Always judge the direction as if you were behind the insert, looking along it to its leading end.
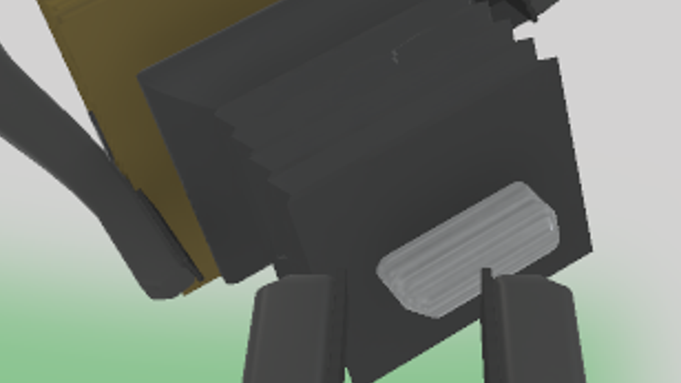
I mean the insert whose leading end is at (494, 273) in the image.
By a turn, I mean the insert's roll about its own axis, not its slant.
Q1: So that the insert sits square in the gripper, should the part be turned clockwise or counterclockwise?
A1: Clockwise

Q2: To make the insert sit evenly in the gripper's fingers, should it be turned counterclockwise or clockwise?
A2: Clockwise
